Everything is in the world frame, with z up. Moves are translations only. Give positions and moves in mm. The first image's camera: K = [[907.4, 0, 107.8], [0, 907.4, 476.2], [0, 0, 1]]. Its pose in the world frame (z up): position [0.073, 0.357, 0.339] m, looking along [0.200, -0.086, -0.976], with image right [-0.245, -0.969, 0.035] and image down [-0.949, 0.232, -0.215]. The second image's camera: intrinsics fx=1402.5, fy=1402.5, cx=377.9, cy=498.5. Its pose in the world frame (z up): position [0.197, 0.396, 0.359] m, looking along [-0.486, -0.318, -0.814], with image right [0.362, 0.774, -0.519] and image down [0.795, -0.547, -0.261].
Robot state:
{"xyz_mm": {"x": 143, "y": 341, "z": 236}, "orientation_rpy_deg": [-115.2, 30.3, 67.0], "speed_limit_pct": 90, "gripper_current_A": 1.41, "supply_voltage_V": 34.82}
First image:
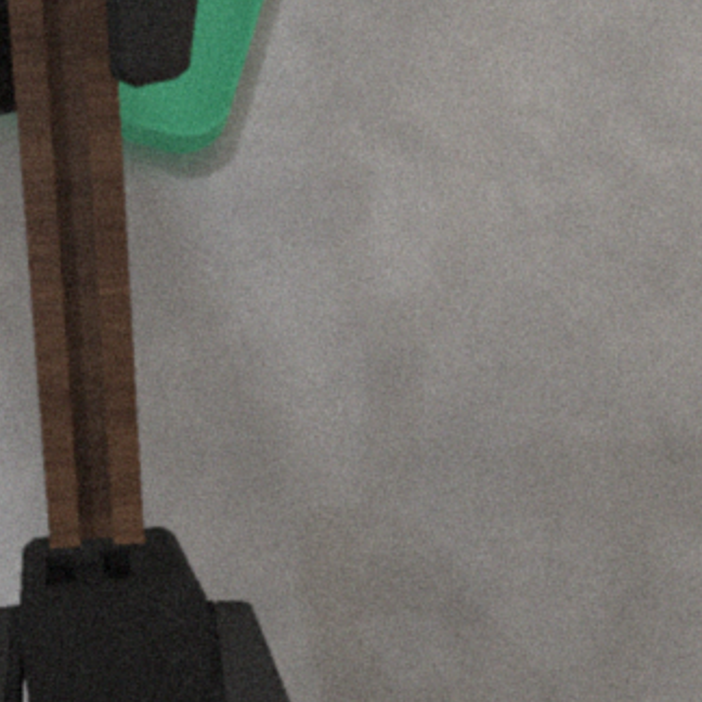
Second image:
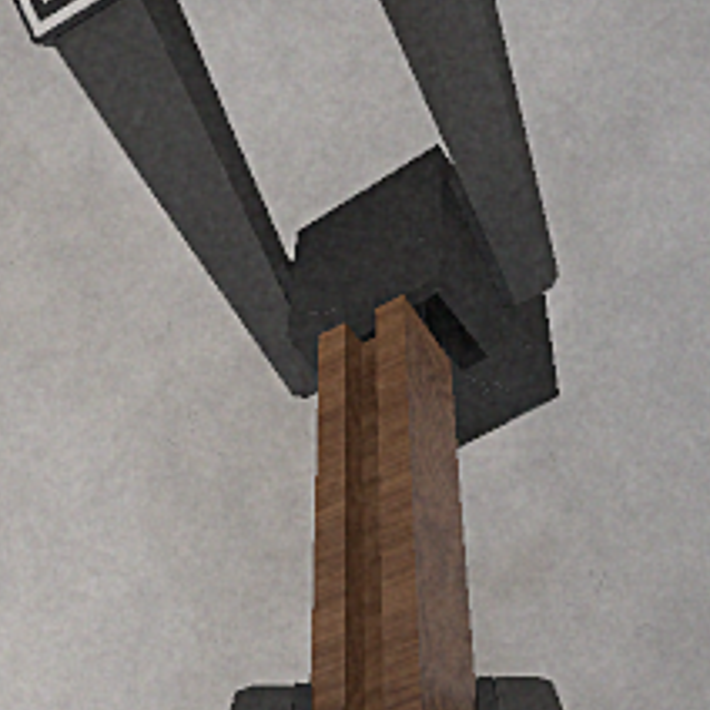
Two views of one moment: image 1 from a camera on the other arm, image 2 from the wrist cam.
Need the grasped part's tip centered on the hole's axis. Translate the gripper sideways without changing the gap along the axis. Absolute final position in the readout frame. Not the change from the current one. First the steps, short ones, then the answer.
Now at {"x": 143, "y": 341, "z": 236}
Move by {"x": 3, "y": 1, "z": -6}
x: 143 + 3 = 146
y: 341 + 1 = 342
z: 236 - 6 = 230
=> {"x": 146, "y": 342, "z": 230}
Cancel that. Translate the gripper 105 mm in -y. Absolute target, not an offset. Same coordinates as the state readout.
{"x": 143, "y": 236, "z": 236}
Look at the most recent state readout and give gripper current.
1.41 A
